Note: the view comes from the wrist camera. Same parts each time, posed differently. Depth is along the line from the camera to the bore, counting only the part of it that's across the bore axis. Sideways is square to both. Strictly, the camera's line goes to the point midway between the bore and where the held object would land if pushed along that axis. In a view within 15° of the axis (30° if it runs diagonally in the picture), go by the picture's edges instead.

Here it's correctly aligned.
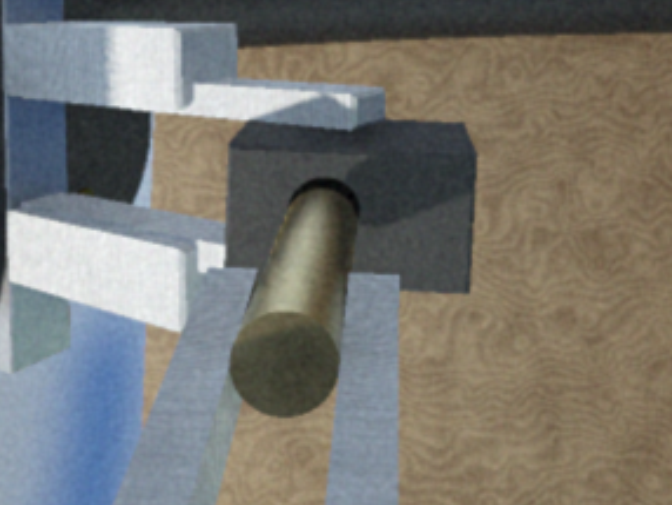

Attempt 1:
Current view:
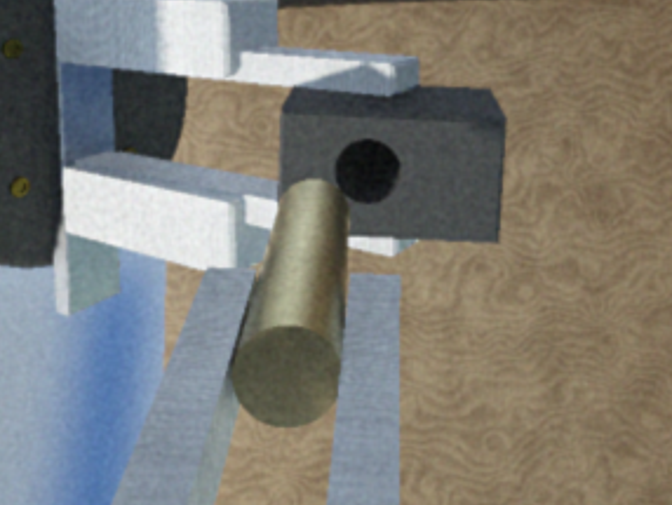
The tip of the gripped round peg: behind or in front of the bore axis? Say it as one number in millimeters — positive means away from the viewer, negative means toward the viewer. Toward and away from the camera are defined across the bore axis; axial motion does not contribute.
2
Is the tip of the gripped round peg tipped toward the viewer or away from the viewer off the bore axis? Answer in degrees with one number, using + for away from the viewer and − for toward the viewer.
-1

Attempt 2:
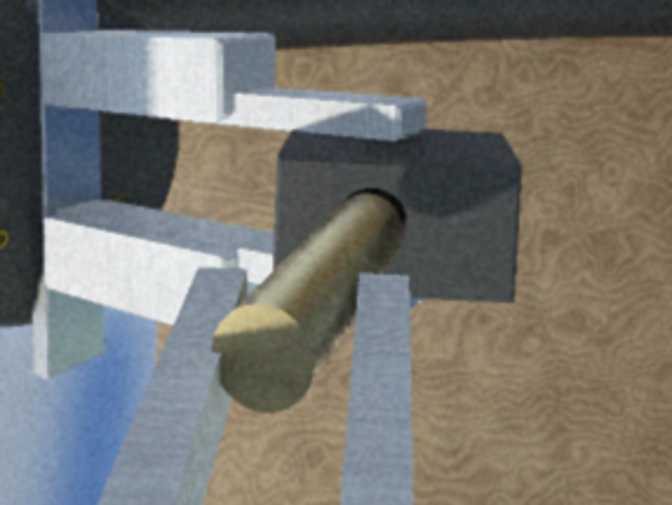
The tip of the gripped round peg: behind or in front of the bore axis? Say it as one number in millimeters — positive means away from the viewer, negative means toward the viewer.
-2
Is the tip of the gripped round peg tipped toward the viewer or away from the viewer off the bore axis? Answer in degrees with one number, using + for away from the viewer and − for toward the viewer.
0

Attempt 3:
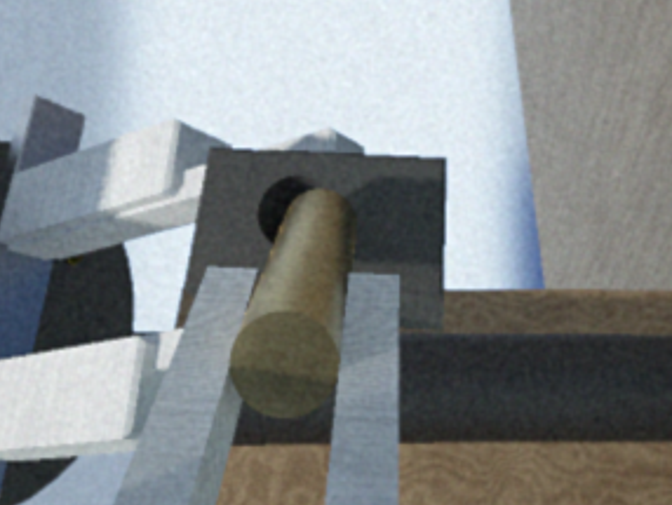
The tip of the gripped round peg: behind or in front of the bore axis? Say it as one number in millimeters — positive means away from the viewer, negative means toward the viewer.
-5
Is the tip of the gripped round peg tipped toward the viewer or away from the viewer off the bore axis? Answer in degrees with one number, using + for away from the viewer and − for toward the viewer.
32

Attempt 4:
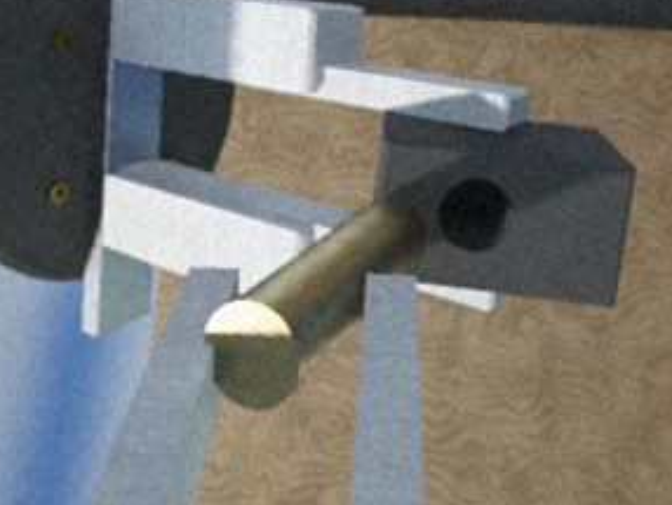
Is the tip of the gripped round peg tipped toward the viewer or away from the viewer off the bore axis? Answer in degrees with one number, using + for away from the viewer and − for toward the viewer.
6

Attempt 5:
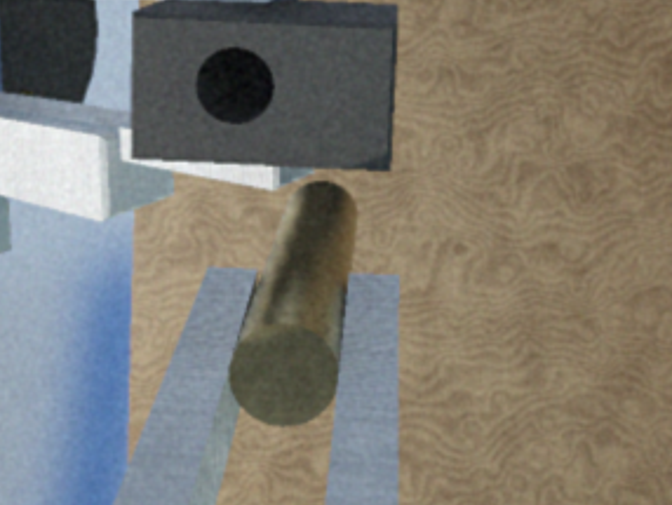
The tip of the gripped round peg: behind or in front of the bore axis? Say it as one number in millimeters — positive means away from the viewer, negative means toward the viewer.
13
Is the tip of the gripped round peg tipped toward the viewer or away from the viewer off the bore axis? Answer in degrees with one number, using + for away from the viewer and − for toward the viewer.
0

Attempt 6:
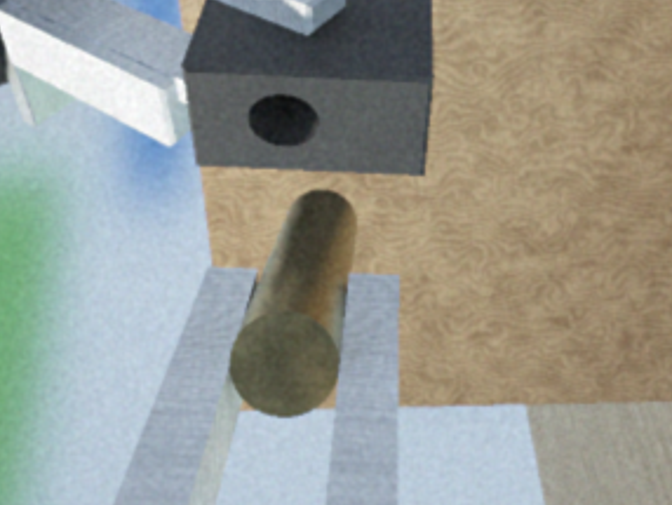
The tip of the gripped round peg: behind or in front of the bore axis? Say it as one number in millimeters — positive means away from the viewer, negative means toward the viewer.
5
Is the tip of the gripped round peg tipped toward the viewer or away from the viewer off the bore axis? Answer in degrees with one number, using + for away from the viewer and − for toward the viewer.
32

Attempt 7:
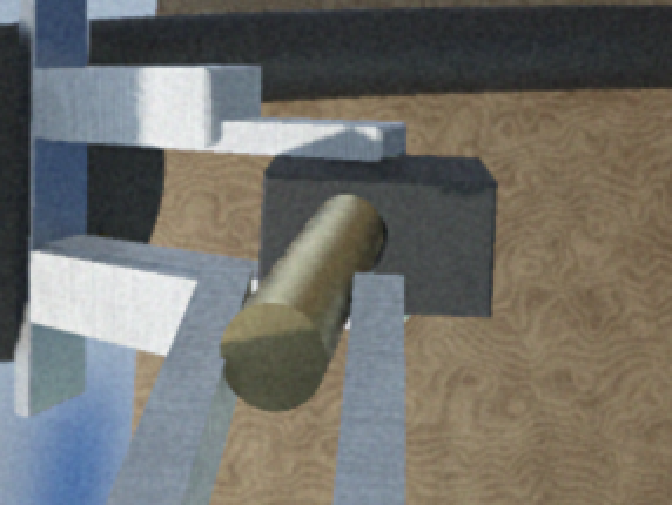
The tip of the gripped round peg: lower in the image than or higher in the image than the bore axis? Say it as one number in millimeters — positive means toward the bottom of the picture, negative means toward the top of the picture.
-5
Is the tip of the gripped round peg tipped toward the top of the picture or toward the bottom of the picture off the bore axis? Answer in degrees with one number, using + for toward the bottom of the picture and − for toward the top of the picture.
-2
